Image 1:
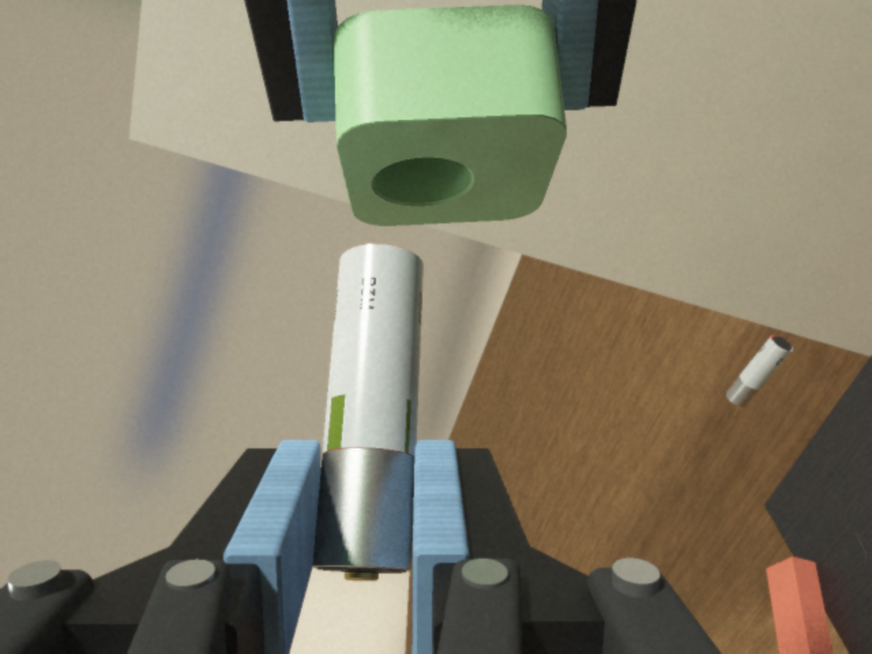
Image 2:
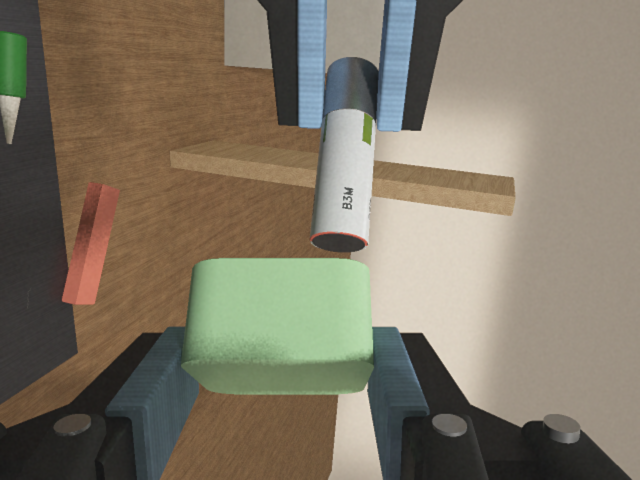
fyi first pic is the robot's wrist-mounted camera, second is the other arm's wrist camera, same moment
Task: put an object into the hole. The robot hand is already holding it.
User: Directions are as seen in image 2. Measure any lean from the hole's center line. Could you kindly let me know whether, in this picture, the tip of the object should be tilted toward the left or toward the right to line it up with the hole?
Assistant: The tip should be tilted toward the right.
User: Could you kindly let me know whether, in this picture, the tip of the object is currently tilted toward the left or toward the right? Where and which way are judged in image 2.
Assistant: The tip is tilted toward the left.
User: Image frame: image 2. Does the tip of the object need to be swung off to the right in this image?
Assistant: Yes.
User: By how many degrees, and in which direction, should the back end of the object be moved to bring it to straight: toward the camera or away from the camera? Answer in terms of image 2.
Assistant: 6.1°, away from the camera
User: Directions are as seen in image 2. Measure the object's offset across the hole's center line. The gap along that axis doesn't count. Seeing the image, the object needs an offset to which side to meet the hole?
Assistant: The left
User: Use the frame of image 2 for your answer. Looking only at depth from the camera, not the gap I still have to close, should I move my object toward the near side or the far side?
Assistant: Toward the near side.
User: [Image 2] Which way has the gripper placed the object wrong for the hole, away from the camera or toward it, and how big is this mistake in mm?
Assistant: Away from the camera, 2.1 mm.
